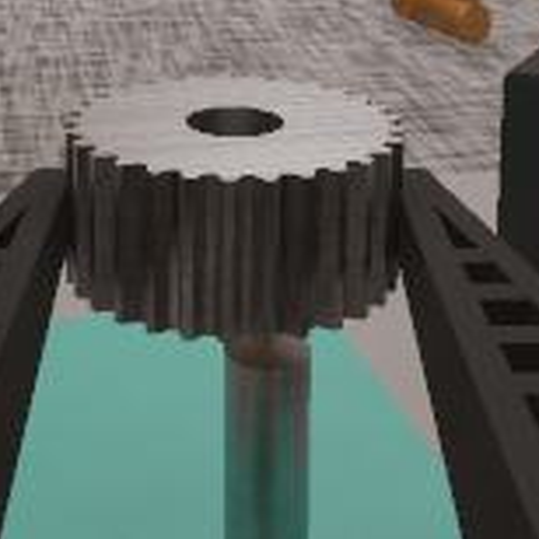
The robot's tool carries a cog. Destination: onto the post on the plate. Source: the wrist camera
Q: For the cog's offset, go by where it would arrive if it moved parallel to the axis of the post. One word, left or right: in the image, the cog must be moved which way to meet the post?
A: right
